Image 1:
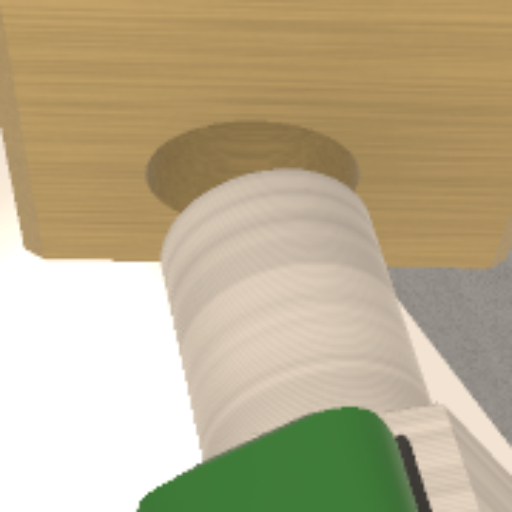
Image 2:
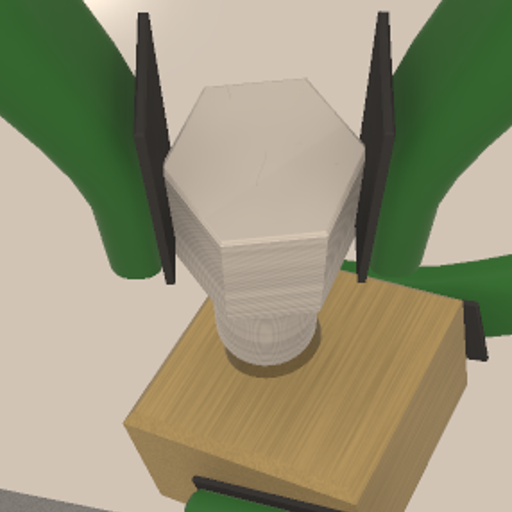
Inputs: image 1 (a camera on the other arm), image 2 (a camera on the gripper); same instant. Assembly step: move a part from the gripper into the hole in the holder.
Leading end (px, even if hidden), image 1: [264, 239]
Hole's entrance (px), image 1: [252, 177]
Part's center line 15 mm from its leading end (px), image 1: [304, 385]
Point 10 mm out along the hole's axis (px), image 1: [252, 291]
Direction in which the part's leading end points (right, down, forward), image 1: [-0.20, -0.75, 0.63]
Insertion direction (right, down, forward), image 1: [-0.01, -0.92, 0.39]
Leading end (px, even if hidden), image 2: [266, 321]
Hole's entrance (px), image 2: [272, 338]
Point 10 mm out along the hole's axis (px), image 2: [261, 299]
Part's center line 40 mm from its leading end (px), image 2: [265, 196]
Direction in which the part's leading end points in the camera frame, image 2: [-0.01, 0.30, 0.95]
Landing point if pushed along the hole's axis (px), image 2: [272, 343]
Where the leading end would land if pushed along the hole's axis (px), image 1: [264, 174]
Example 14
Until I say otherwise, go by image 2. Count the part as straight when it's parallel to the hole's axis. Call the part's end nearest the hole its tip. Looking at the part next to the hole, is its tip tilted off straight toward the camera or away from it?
Its tip is tilted off away from the camera.
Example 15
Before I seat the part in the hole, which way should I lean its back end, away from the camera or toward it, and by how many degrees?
Away from the camera, by 19 degrees.
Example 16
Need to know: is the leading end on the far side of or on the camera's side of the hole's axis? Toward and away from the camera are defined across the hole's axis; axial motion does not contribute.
Camera's side
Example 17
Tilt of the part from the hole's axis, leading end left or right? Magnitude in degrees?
Left, 6°
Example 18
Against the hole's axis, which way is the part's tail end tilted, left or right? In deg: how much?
Right, 6°
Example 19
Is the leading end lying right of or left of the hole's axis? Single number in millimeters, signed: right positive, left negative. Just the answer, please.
-0.2
